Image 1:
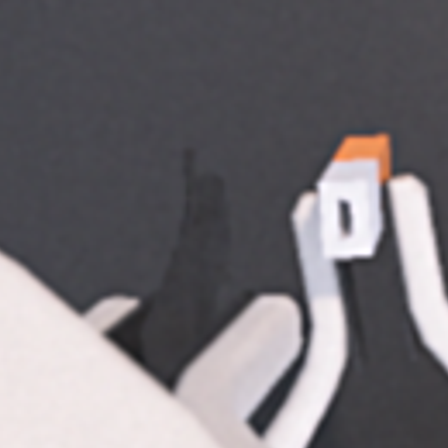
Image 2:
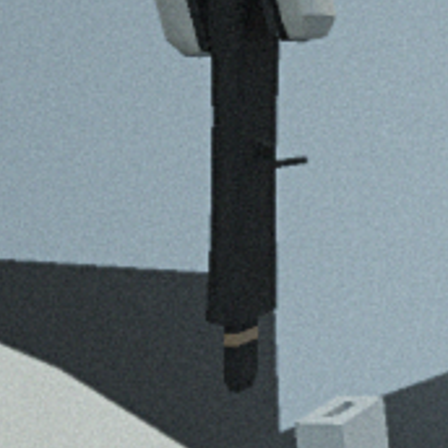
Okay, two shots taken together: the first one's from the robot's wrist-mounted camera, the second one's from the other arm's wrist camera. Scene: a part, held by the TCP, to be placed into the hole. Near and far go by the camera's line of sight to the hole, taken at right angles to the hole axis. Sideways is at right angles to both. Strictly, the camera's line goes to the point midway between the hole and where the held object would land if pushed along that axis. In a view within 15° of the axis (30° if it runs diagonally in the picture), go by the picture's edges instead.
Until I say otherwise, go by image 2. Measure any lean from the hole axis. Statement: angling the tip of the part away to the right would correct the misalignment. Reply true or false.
true

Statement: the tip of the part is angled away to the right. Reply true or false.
false

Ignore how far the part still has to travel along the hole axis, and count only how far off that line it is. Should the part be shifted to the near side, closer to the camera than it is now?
Yes

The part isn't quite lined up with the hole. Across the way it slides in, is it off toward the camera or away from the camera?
away

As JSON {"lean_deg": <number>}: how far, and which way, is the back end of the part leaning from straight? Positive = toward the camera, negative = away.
{"lean_deg": 5.7}
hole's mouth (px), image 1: (345, 219)
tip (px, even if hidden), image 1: (216, 195)
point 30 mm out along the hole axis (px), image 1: (305, 301)
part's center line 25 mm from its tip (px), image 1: (200, 256)
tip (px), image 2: (242, 388)
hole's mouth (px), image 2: (340, 409)
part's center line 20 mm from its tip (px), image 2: (244, 238)
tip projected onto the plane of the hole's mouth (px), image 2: (243, 394)
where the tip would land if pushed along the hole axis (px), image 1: (217, 193)
